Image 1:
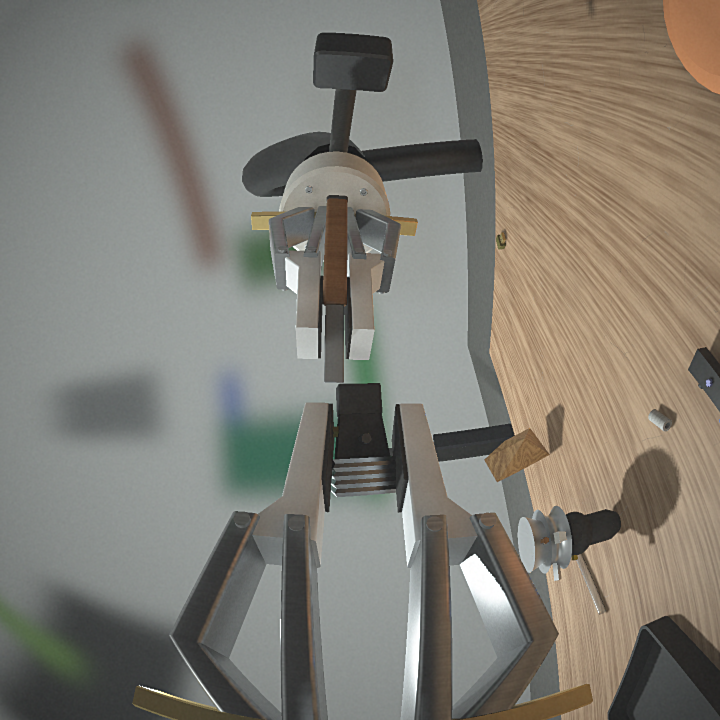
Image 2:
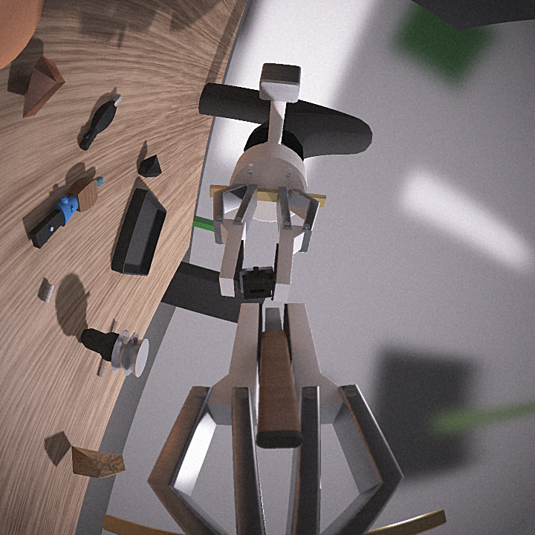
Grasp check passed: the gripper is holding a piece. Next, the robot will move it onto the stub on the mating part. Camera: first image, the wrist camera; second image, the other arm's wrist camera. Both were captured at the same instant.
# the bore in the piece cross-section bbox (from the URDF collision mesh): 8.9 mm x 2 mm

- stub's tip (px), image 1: x=333, y=382
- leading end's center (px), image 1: x=357, y=385
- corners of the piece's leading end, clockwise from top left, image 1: x=338, y=383, x=381, y=382, x=375, y=387, x=335, y=388
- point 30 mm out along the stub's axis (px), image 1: x=333, y=455
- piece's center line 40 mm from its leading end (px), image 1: x=363, y=490
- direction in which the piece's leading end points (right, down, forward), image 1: [-0.05, -0.96, 0.27]
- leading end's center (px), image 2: x=257, y=291
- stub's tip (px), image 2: x=272, y=308
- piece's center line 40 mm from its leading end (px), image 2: x=256, y=277
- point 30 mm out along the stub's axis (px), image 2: x=271, y=294
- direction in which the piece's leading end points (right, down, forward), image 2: [0.04, 0.16, -0.99]
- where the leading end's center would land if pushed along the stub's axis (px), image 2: x=257, y=292
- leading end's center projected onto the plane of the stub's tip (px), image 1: x=357, y=377
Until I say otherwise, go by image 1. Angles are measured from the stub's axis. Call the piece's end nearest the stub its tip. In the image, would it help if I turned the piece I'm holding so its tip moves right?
Yes
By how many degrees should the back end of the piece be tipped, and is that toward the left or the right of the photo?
2°, toward the left.
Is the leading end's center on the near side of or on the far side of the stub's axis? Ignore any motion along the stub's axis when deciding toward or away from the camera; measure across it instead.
near side
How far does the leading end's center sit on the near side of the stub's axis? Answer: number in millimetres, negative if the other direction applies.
9.2
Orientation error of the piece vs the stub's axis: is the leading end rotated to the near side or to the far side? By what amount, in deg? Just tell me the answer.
near side, 1°
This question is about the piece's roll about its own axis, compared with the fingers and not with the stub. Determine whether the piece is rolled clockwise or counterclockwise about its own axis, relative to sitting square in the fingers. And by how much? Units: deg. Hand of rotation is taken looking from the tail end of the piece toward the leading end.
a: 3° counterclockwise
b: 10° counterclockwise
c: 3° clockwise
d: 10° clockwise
d
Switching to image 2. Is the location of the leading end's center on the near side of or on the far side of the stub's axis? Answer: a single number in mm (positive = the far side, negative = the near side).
-9.5
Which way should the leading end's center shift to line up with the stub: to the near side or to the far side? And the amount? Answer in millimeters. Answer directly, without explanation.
far side, 9.5 mm
